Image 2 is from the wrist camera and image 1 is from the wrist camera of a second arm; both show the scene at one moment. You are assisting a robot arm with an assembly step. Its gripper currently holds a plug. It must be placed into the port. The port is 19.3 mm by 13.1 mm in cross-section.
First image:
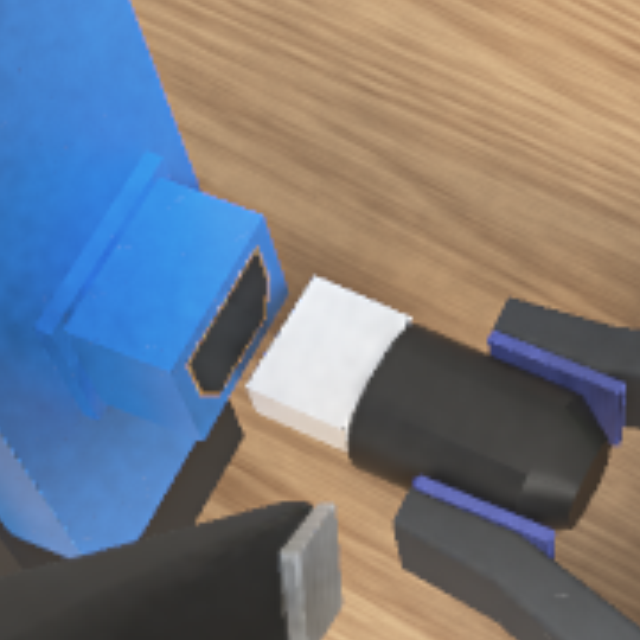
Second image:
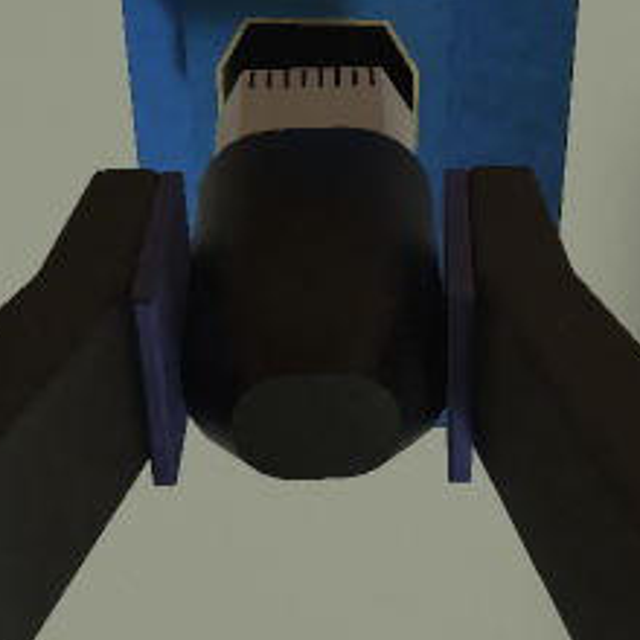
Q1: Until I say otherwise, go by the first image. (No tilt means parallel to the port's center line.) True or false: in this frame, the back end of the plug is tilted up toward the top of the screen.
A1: False
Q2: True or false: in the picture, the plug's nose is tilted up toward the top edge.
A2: True
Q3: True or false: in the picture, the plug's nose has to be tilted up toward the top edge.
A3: False
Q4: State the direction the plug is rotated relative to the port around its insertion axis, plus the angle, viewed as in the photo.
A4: counterclockwise, 2°
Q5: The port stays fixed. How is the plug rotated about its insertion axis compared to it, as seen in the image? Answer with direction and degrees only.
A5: counterclockwise 2 degrees
